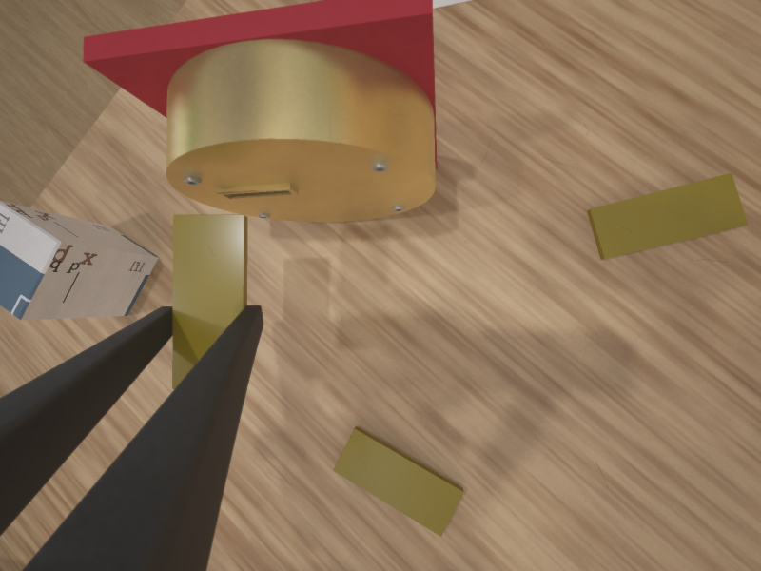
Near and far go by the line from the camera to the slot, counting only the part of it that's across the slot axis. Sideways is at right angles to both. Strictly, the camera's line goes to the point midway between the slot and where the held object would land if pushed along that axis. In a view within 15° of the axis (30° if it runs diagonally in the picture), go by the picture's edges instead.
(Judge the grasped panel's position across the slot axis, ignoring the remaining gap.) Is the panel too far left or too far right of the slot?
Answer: left

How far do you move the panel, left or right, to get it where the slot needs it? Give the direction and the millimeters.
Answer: 15.4 mm right

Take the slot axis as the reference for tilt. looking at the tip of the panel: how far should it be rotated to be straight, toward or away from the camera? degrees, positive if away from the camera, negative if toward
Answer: +2°

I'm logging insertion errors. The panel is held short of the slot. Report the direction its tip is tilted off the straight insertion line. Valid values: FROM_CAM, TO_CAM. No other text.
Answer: TO_CAM
